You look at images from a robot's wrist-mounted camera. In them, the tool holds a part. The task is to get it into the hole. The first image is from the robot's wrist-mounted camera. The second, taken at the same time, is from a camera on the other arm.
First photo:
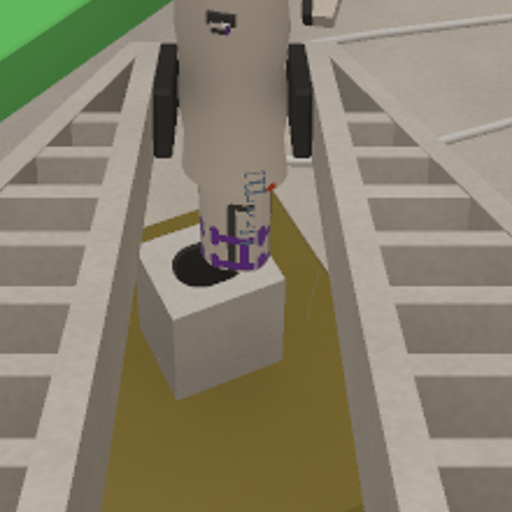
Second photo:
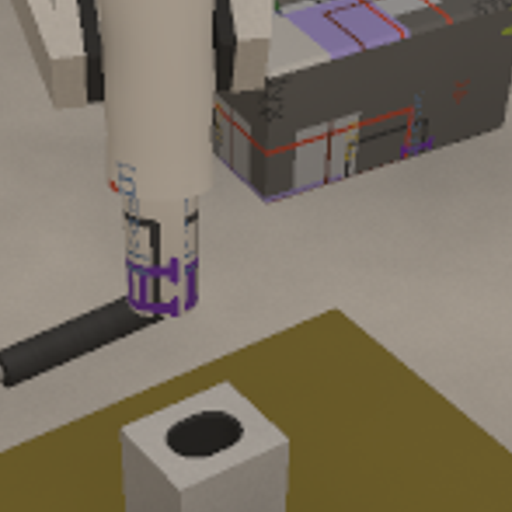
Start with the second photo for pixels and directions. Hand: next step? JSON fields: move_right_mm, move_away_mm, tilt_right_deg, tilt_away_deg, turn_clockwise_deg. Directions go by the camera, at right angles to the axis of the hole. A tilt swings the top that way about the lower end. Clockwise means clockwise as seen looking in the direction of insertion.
{"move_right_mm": 5.7, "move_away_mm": -10.3, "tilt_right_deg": 0, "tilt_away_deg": -2, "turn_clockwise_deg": -39}
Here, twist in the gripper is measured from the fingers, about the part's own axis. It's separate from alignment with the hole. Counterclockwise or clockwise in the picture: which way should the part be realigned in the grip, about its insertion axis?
counterclockwise
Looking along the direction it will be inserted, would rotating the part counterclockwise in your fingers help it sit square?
Yes
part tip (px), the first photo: (235, 252)
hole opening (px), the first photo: (208, 262)
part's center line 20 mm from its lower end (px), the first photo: (233, 155)
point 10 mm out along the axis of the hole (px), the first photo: (207, 219)
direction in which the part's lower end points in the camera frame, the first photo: [0.01, 0.74, 0.67]
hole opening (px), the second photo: (204, 434)
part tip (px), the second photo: (162, 302)
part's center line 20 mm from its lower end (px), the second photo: (159, 164)
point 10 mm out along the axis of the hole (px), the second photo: (204, 377)
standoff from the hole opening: 14.9 mm
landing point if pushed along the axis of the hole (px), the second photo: (165, 390)
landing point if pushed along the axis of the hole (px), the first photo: (235, 317)
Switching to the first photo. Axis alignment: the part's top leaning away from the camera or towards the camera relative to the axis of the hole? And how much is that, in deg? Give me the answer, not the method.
2° towards
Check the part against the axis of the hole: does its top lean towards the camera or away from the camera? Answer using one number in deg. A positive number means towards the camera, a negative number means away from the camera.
2
